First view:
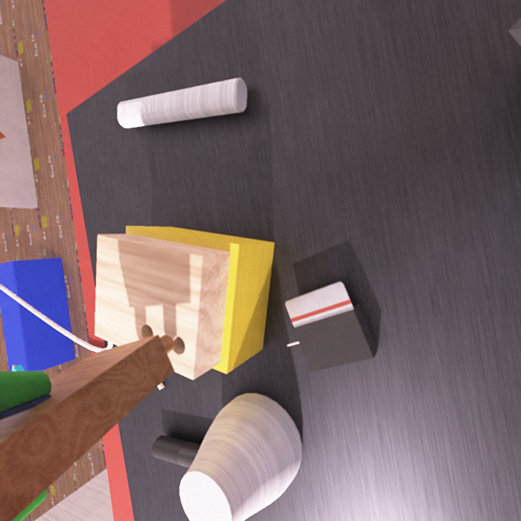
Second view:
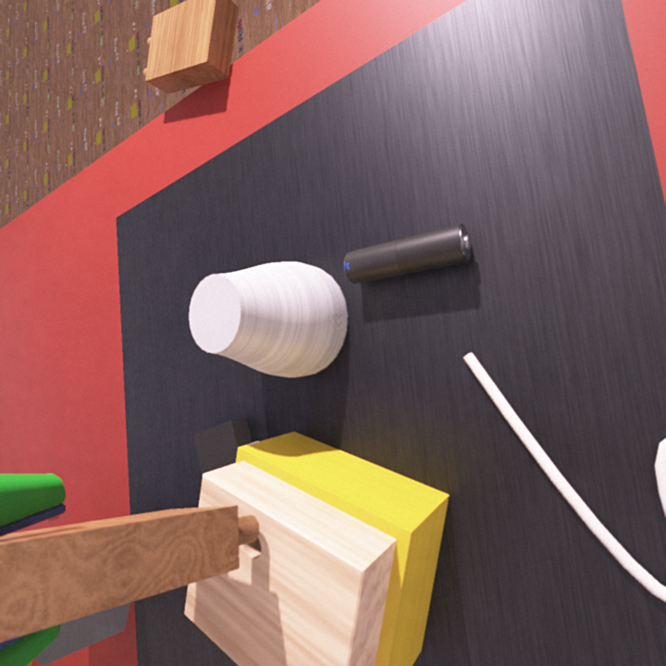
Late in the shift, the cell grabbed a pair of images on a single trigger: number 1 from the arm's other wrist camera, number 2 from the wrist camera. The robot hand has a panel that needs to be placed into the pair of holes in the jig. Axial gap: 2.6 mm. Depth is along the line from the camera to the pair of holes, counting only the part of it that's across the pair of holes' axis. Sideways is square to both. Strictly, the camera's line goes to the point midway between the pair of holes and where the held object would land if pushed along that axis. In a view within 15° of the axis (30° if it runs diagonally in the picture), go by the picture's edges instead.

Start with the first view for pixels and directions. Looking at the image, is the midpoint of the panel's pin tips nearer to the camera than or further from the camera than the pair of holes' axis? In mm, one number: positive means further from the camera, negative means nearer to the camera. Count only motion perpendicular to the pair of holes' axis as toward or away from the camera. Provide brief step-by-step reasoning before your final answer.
The first view: leading end at (152,346), pair of holes at (162,339)
The second view: leading end at (234,528), pair of holes at (232,531)
Let g be the gap along the axis, d the offset away from the first view's camera, and s the offset downward in the first view
s ≈ 1.5 mm
In the first view it looks 5.2 mm out along the axis: 0.77 g + 0.64 d = 5.2
In the second view it looks -1.1 mm out along the axis: 0.8 g - 0.59 d - 0.1 s = -1.1
Solving: g = 2.5 mm, d = 5.1 mm
=> 5.1
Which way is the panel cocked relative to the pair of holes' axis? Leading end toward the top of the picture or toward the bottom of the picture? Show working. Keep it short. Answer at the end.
Leading end at (152,346)
50 mm back along its center line: (46,423)
If it were straight, that would be at (29,396)
The difference has a component of 31.0 px toward the bottom of the picture
At about 3.15 px/mm, that's 31.0 / 3.15 = 9.8 mm
Its tail end leans asin(9.8 / 50) = 11° that way, so its leading end points toward the top of the picture
=> Up
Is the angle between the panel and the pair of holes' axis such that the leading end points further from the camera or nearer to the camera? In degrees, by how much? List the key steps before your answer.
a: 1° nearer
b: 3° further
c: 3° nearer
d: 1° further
If it were straight, the panel would be seen about 52° from end-on
It's seen about 49° from end-on
Its tail end leans 52 - 49 = 3° nearer to the camera, so its leading end points further from the camera
=> b
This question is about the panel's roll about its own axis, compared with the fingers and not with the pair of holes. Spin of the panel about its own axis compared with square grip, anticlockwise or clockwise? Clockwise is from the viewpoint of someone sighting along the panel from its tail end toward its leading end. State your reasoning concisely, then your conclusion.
Across its leading end, its midline runs from (148,339) to (155,354)
Square in the fingers, that would run from (151,339) to (152,354)
So it's rolled about 25° anticlockwise
=> Anticlockwise
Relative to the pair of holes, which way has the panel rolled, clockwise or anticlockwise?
Anticlockwise
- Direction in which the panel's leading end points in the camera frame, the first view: [0.35, -0.23, 0.91]
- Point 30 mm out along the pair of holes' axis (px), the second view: (151,572)
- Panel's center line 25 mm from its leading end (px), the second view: (162,543)
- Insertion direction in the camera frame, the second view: [0.56, 0.03, 0.83]
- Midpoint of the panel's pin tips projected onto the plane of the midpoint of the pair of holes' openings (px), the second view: (240,525)
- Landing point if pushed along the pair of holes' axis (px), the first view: (156,344)
